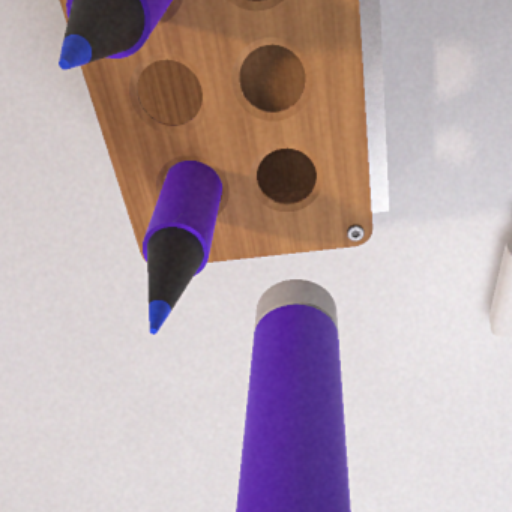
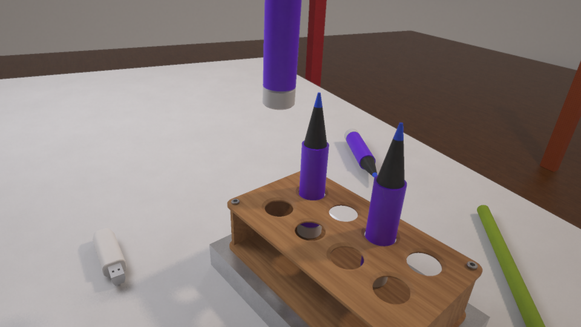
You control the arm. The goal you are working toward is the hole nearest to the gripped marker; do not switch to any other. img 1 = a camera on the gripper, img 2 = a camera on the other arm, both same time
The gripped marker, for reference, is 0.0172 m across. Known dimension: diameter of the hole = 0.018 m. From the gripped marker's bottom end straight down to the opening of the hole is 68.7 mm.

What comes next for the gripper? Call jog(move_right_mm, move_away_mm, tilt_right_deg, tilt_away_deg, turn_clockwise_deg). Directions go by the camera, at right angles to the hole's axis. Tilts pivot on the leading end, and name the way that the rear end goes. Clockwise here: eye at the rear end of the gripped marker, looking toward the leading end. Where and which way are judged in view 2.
jog(1.6, 3.5, -1, 2, 0)
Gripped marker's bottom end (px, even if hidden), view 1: (296, 310)
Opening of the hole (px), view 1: (286, 178)
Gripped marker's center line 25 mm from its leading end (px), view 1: (295, 387)
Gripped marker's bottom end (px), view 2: (278, 104)
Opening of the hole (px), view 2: (279, 206)
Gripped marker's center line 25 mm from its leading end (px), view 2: (280, 57)
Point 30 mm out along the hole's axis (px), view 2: (280, 164)
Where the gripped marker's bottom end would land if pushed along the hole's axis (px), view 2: (276, 210)
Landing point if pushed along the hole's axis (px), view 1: (297, 172)
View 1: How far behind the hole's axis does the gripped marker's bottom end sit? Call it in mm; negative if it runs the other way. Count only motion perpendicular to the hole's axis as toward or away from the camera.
-2
